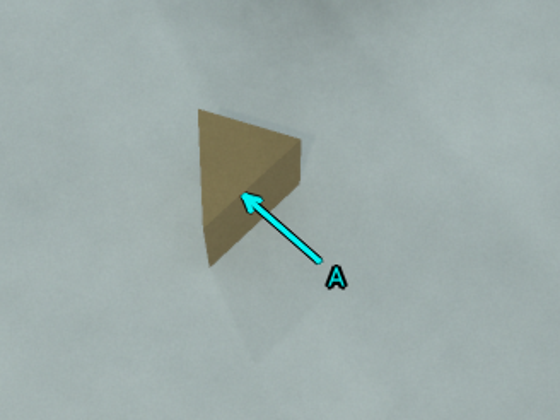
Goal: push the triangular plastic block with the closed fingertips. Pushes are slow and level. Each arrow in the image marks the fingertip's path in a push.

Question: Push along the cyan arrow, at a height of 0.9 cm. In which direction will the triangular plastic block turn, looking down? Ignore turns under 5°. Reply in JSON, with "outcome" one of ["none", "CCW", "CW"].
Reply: {"outcome": "none"}
